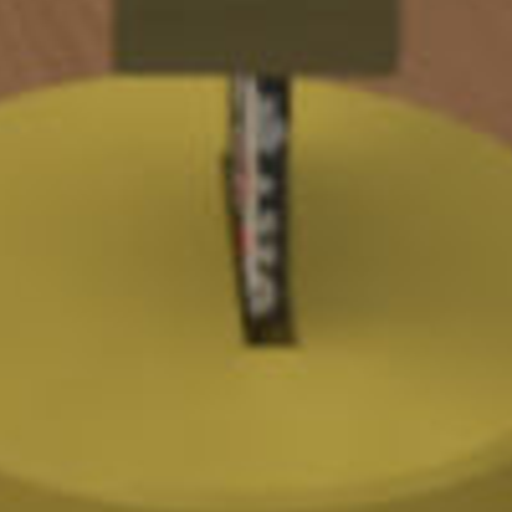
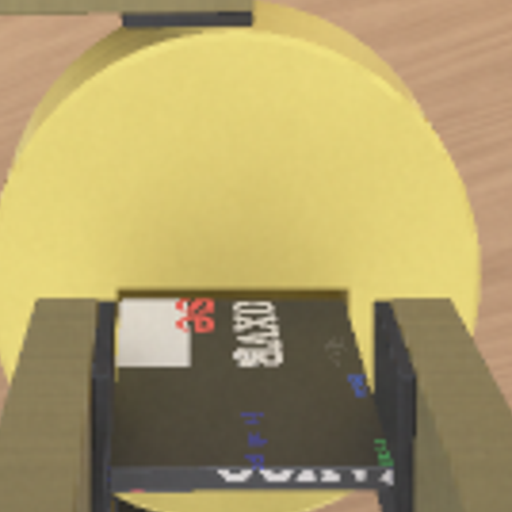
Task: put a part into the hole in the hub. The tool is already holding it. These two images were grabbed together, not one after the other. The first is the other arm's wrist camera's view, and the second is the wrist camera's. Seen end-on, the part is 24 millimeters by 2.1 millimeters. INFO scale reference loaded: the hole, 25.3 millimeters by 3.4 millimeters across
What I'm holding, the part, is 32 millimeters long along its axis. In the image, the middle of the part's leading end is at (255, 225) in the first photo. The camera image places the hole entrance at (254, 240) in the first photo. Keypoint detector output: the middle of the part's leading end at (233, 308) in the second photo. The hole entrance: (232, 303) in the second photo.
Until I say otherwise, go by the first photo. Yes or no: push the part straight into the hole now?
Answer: Yes. It's lined up and straight, so guide it straight in.
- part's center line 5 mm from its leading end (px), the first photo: (256, 155)
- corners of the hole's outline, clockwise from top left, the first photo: (218, 151), (263, 151), (299, 348), (244, 348)
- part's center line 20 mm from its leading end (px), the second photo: (243, 405)
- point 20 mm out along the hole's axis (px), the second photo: (242, 399)
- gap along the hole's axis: 0.001 m
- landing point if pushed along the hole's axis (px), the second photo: (232, 303)
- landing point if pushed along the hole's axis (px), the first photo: (255, 239)
